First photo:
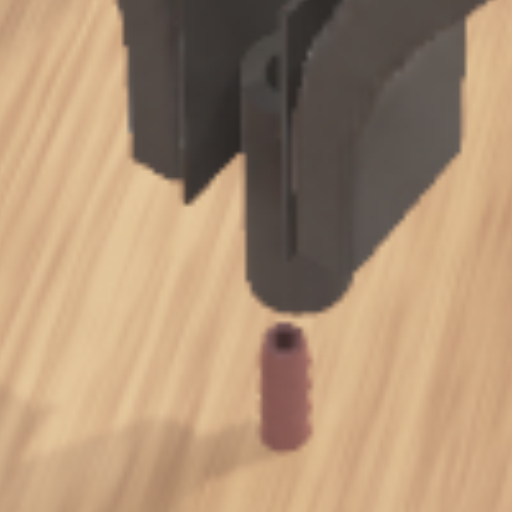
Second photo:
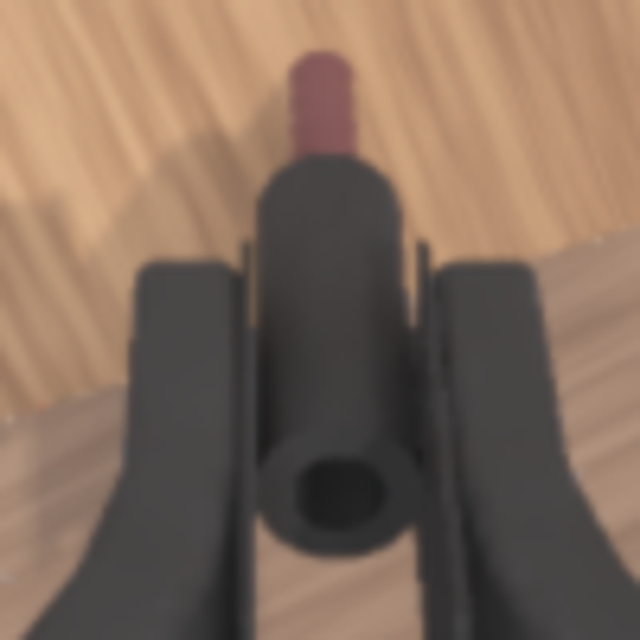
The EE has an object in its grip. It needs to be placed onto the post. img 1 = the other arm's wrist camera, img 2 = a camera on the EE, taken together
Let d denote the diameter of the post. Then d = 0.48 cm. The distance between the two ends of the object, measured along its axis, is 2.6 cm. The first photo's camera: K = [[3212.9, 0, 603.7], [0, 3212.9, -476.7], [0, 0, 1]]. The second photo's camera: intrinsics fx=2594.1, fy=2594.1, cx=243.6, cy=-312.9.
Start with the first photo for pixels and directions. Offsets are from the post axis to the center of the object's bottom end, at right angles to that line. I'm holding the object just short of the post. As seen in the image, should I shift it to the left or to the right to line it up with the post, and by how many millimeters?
To the left, 1.4 mm
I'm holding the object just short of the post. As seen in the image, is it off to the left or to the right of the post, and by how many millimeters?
To the right, 1.4 mm
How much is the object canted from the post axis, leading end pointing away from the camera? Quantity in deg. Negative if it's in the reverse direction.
0
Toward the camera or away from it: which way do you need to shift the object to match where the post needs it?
Toward
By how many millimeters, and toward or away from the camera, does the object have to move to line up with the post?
2.0 mm toward the camera.
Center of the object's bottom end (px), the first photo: x=300, y=274
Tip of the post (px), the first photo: x=284, y=340
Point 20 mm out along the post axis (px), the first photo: x=283, y=192
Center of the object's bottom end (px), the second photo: x=328, y=211
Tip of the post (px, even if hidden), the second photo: x=326, y=184
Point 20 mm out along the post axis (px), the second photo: x=335, y=378
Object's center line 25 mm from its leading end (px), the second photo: x=338, y=478
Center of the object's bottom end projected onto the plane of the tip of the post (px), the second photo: x=325, y=153
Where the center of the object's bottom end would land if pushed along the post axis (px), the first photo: x=300, y=321
